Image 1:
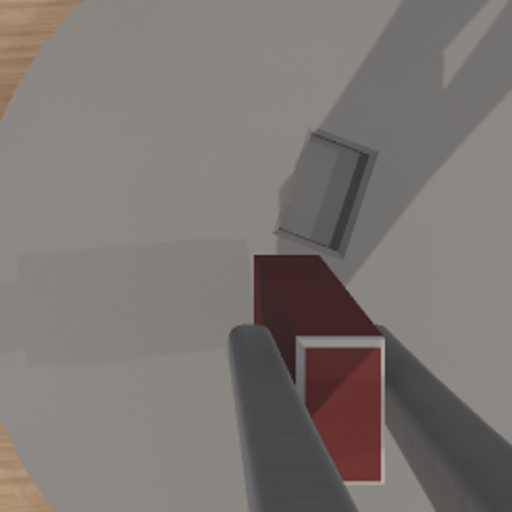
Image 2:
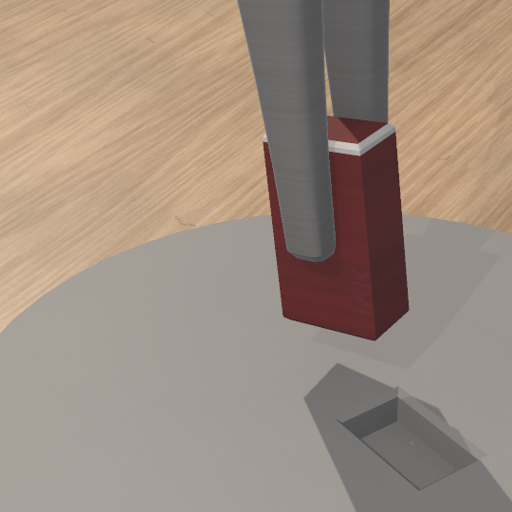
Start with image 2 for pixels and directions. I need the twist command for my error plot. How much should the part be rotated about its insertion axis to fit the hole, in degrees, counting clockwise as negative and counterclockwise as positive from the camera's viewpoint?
-21°
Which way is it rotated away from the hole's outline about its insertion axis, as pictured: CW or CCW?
CCW
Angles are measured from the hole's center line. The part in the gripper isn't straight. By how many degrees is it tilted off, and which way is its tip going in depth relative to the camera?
6°, tip toward the camera
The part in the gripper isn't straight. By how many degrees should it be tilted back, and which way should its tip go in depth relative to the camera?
6°, tip away from the camera
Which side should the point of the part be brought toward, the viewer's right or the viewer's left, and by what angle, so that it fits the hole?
The viewer's left, 5°
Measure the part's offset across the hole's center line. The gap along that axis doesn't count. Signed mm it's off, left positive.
10.1 mm
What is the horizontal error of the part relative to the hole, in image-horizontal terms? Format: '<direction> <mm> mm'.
left 10.1 mm
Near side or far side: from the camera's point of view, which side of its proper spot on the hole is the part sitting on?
Far side
